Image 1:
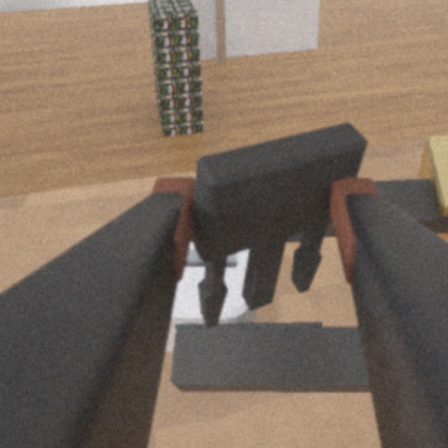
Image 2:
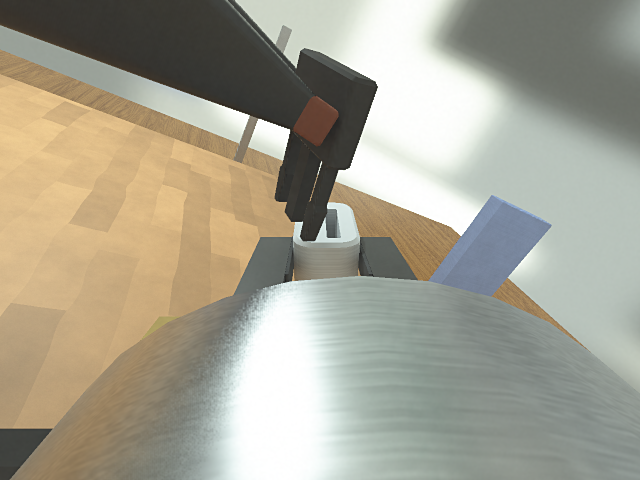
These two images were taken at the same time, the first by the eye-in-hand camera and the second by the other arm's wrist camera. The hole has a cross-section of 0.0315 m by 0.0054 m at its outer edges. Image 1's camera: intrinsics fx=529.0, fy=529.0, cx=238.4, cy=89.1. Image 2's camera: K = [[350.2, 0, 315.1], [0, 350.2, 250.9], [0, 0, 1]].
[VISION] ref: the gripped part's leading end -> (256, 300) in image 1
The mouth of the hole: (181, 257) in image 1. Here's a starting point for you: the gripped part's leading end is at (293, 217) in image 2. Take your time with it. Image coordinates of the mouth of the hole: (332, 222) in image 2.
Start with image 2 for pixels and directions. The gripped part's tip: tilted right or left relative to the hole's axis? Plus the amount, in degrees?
left, 16°
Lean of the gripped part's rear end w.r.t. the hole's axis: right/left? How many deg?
right, 16°
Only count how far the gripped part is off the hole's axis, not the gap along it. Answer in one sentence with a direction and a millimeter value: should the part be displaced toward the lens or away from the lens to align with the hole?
It should be displaced 21.0 mm away from the lens.
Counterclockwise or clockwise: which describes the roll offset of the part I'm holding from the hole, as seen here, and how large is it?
Counterclockwise, 26°.
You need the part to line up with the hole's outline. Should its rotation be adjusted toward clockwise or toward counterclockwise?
It should be adjusted toward clockwise.
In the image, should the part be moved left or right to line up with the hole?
Right
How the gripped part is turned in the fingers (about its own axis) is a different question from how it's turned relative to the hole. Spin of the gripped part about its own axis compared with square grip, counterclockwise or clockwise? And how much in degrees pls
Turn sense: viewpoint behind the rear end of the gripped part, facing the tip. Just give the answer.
counterclockwise, 27°
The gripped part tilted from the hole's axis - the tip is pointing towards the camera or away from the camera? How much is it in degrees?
away, 8°
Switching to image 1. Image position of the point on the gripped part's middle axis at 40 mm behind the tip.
(280, 182)
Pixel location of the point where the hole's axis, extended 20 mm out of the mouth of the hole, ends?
(171, 225)
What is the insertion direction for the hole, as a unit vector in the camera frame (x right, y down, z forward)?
[0.04, 0.64, 0.77]
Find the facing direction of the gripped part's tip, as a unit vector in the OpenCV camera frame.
[-0.10, 0.82, 0.57]
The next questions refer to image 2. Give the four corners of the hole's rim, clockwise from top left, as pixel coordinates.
(324, 209), (336, 209), (341, 238), (326, 238)
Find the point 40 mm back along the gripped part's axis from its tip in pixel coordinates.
(326, 98)
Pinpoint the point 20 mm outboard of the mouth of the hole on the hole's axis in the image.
(333, 174)
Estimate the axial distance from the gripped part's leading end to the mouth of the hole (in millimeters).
10.2 mm
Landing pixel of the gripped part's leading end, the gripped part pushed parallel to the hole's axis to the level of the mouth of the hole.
(294, 244)
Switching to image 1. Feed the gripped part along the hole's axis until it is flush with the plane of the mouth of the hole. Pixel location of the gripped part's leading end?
(256, 313)
